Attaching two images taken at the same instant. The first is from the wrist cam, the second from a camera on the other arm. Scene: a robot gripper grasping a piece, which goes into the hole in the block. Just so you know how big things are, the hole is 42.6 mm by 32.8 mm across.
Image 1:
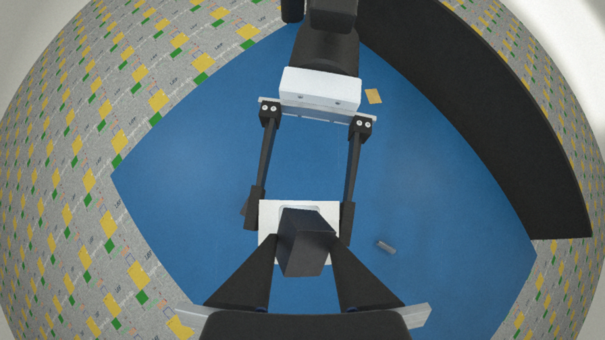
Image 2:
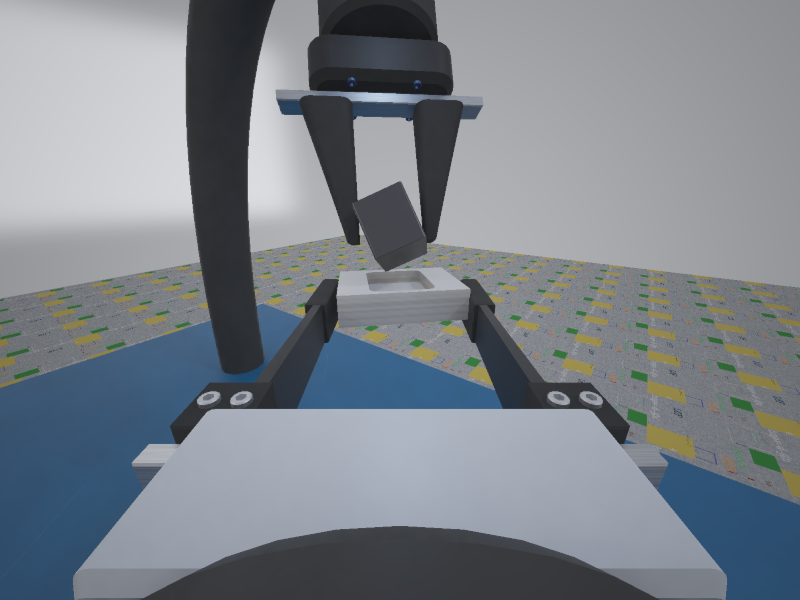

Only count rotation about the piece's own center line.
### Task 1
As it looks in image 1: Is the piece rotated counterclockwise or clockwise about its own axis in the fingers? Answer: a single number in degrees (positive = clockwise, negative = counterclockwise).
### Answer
14
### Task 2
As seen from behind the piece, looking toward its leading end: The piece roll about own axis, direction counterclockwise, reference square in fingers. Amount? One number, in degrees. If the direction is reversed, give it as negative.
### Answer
-14
